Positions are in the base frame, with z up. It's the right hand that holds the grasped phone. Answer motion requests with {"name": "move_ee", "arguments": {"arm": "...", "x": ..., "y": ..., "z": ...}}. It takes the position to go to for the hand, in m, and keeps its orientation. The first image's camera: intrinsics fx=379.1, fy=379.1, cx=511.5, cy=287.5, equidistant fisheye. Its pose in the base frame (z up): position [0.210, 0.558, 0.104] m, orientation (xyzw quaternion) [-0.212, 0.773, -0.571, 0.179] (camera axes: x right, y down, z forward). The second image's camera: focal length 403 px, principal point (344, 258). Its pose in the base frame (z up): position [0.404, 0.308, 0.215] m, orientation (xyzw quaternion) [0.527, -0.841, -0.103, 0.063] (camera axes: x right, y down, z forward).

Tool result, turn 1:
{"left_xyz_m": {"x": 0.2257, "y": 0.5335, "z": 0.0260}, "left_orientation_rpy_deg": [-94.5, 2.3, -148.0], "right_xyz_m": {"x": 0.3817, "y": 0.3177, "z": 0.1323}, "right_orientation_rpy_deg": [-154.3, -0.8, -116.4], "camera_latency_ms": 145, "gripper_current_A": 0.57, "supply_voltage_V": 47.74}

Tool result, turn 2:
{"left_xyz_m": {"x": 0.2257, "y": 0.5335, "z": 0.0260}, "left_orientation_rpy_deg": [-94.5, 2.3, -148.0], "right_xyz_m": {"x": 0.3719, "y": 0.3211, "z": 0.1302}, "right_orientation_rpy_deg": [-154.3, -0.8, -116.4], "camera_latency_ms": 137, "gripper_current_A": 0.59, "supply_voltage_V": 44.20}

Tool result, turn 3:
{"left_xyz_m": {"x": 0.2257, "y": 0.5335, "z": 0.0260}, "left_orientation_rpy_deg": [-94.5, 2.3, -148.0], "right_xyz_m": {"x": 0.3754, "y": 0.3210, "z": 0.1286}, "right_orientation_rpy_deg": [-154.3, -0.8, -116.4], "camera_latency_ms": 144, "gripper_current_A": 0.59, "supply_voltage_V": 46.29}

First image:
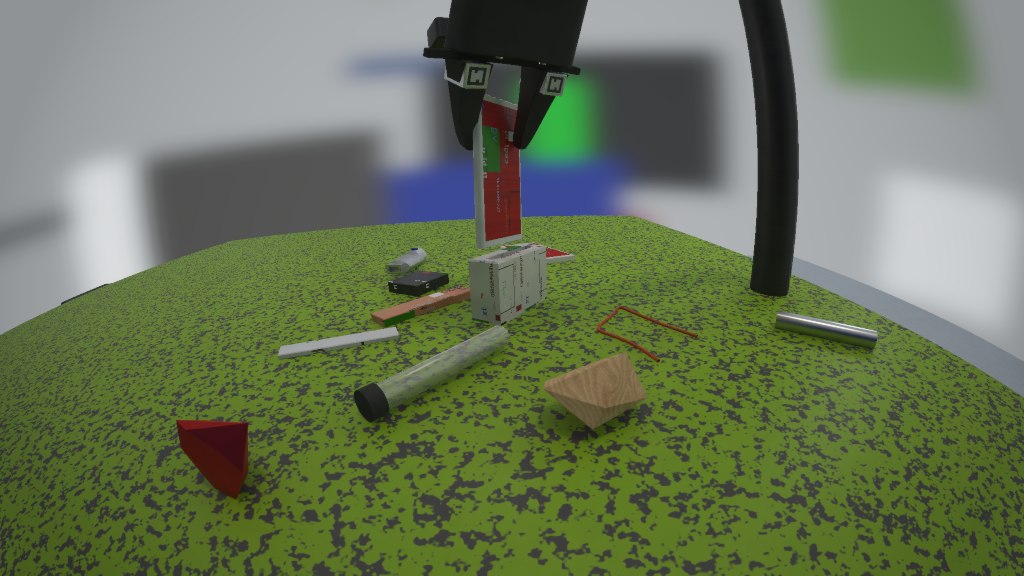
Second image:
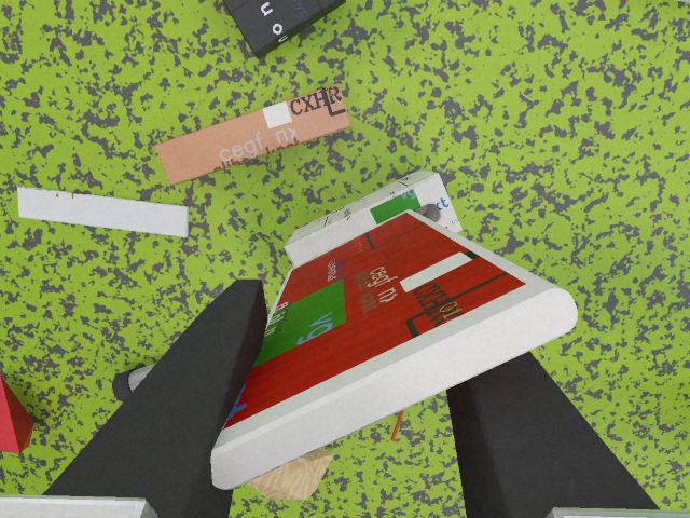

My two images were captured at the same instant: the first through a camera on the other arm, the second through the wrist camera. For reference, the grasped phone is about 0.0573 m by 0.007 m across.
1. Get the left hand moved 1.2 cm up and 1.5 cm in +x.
{"name": "move_ee", "arguments": {"arm": "left", "x": 0.2407, "y": 0.5335, "z": 0.0380}}
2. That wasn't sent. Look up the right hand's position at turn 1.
{"x": 0.3817, "y": 0.3177, "z": 0.1323}
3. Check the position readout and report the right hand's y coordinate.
0.3210
